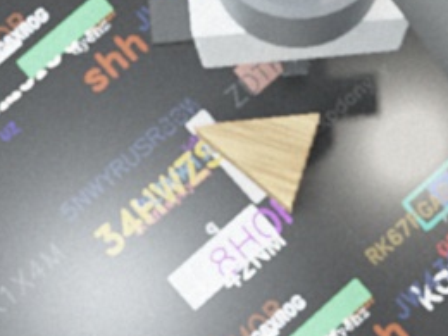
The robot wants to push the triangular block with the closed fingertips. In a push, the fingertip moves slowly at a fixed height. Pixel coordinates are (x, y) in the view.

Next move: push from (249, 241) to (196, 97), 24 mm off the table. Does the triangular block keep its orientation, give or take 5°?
No.

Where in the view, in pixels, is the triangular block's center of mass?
(267, 154)
